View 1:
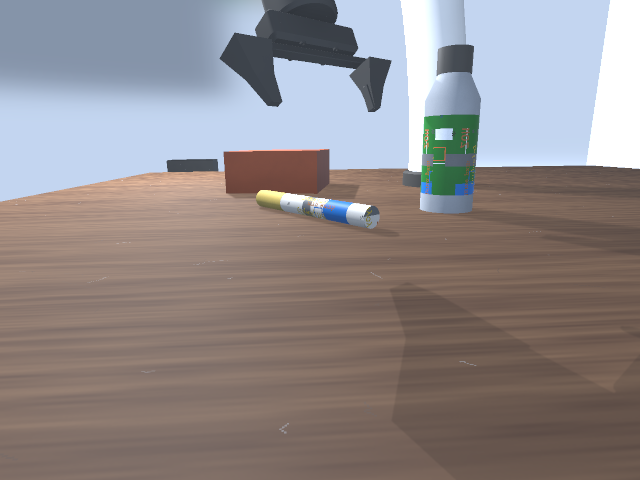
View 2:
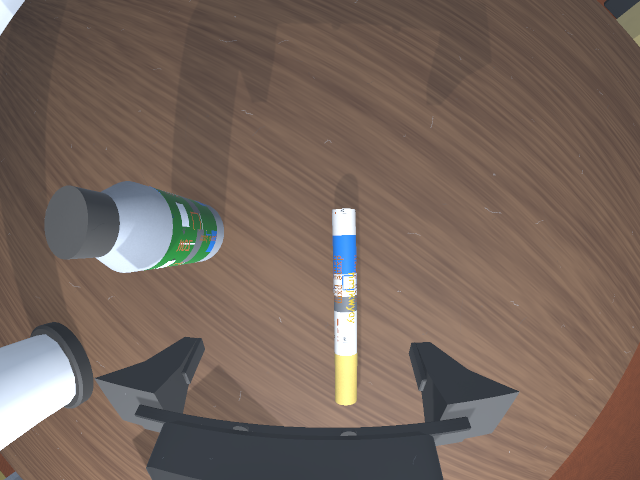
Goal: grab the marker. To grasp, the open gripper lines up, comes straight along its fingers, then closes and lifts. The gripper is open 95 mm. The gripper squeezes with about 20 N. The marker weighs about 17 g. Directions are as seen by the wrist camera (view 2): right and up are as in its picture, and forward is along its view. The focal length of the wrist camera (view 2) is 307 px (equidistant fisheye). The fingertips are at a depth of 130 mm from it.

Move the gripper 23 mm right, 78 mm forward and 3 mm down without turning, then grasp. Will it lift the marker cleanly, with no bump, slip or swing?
Yes.

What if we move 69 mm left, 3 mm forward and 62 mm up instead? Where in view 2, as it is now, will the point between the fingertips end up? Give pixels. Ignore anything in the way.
(161, 212)

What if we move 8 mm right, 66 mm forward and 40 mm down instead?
(321, 369)

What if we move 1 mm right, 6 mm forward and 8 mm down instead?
(307, 361)

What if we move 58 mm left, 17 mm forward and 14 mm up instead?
(195, 306)

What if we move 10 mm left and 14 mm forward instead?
(286, 339)

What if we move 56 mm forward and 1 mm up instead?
(308, 316)

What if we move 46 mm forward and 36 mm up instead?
(307, 261)

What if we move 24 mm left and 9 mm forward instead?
(255, 341)
